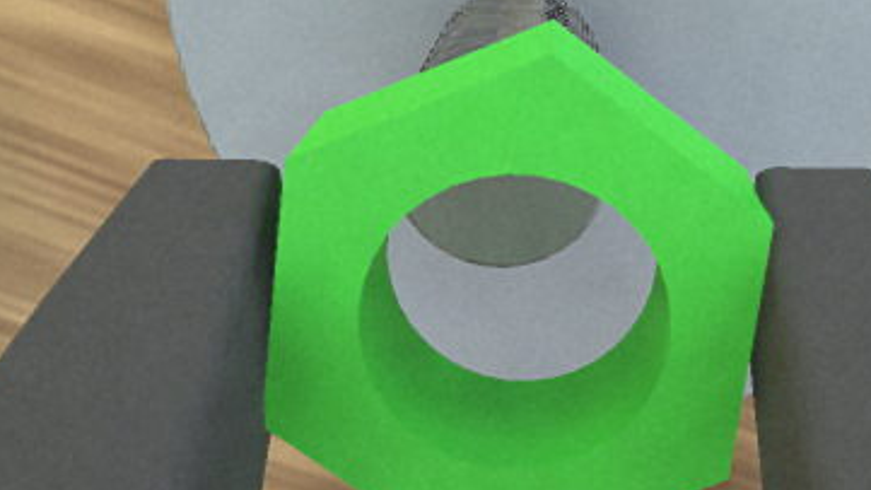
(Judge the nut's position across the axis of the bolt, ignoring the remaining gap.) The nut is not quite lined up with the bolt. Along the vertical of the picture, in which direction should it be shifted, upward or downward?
Upward
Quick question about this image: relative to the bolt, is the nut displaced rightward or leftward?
It's displaced rightward.
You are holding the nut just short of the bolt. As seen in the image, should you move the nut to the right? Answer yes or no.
No
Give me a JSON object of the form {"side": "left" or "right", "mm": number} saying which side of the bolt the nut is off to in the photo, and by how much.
{"side": "right", "mm": 2}
